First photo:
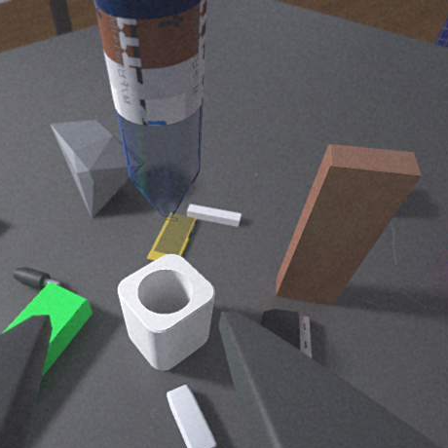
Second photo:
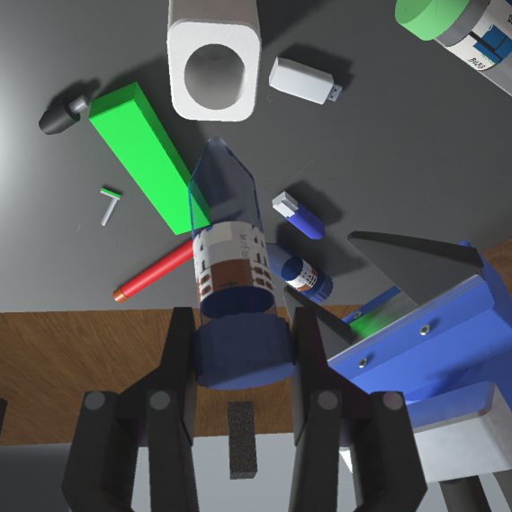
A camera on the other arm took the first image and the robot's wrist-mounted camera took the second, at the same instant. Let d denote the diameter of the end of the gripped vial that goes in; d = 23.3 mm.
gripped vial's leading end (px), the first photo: (167, 211)
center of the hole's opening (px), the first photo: (165, 290)
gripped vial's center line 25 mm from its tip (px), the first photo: (163, 156)
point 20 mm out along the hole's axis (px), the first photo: (163, 263)
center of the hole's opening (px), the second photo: (215, 79)
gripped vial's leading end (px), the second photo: (215, 143)
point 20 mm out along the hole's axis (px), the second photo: (216, 108)
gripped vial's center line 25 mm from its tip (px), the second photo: (222, 198)
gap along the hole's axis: 46.1 mm
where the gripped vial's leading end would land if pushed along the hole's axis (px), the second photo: (212, 69)
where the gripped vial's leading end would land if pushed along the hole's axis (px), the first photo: (169, 285)
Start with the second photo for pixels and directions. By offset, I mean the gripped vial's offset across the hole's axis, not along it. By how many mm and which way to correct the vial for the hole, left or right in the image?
1.0 mm right
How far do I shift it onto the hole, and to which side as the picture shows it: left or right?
1.0 mm to the right
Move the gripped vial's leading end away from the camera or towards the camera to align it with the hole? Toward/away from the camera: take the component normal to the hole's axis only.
away
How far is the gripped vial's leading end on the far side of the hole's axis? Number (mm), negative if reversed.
-4.0
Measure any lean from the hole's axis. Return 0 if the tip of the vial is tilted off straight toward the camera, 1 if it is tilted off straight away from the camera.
0
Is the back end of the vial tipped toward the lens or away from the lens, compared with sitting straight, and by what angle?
Away from the lens, 6°
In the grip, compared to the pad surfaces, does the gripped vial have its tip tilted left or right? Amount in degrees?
7 degrees left
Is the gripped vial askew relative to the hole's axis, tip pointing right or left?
left
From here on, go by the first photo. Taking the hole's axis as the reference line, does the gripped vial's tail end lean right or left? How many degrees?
2 degrees left
